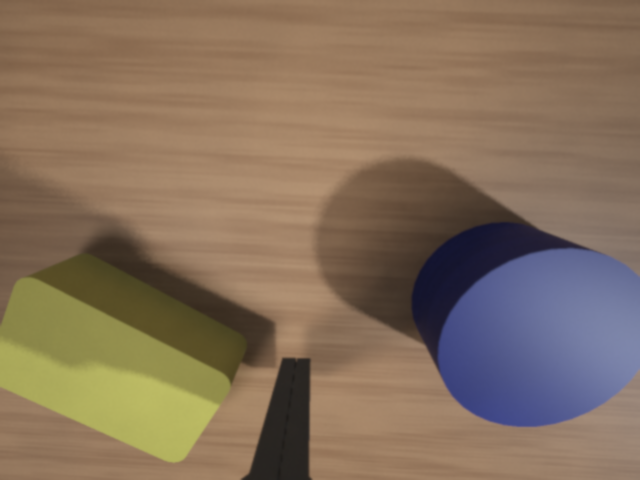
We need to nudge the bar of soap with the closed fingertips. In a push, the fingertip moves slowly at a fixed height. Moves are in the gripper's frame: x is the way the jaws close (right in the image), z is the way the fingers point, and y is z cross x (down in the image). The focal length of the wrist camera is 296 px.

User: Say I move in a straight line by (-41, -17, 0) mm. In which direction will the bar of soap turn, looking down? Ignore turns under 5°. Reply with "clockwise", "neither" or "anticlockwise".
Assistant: anticlockwise
